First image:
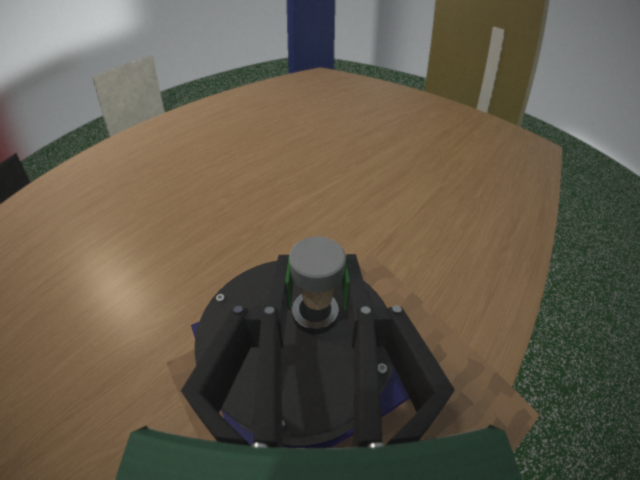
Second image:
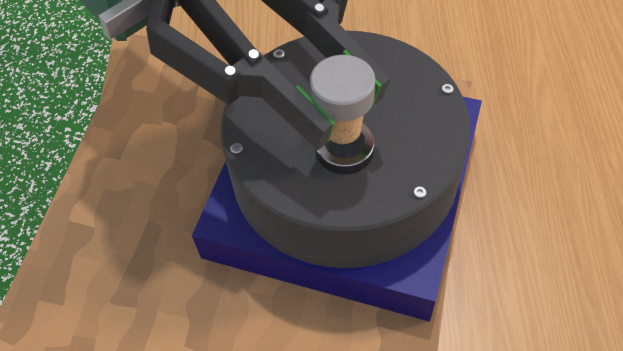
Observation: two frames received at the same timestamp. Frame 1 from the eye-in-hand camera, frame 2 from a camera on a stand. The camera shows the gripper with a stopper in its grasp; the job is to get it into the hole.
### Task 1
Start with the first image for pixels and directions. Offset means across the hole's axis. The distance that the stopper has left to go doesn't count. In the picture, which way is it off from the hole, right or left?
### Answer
right

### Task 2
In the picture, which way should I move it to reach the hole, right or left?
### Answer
left

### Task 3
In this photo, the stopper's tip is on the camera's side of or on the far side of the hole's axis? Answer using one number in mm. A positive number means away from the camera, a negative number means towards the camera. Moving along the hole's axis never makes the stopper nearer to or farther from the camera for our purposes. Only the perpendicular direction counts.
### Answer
0.1
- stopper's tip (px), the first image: (317,297)
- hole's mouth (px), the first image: (315,308)
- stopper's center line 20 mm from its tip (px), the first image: (317,278)
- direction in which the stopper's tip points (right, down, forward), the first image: [-0.01, 0.72, 0.69]
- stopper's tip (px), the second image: (342,129)
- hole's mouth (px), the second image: (344,141)
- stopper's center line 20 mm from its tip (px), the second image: (342,105)
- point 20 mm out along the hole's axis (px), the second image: (344,119)
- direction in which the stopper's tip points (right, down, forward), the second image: [0.04, 0.54, 0.84]
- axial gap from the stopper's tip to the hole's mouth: 12.9 mm
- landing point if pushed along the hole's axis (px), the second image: (342,143)
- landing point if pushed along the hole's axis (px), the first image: (317,308)
